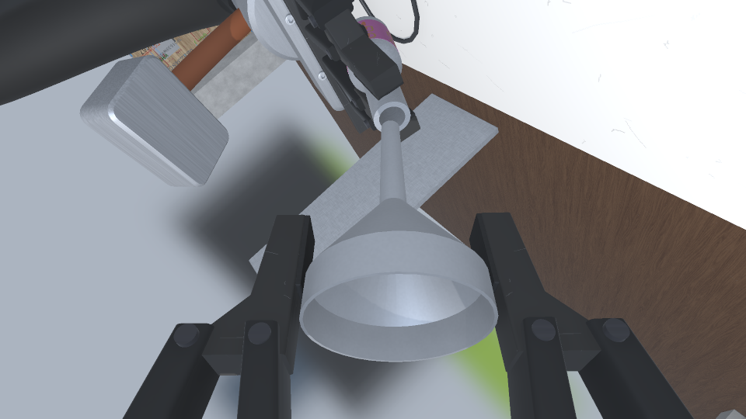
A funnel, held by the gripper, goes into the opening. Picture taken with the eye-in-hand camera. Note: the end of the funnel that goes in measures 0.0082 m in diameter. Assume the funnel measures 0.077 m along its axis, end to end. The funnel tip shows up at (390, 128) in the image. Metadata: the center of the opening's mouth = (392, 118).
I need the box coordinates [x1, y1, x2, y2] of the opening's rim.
[379, 106, 405, 129]
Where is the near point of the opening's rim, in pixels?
(388, 107)
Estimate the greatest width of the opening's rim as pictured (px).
27
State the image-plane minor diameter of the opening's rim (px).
22
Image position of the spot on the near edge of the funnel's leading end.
(387, 120)
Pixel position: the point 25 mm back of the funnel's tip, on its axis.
(392, 174)
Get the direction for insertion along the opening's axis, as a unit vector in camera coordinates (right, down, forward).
[-0.16, -0.73, 0.67]
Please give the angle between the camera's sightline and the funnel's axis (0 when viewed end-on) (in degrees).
36
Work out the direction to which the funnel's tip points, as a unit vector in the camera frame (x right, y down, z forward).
[0.01, -0.74, 0.67]
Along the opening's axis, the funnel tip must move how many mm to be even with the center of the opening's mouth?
5.6 mm
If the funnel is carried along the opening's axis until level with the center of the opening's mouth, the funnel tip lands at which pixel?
(387, 119)
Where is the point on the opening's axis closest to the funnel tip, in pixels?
(395, 126)
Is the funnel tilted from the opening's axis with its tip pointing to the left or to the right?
Right
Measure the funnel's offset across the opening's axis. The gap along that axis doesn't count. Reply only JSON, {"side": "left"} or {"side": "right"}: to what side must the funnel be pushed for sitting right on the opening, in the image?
{"side": "right"}
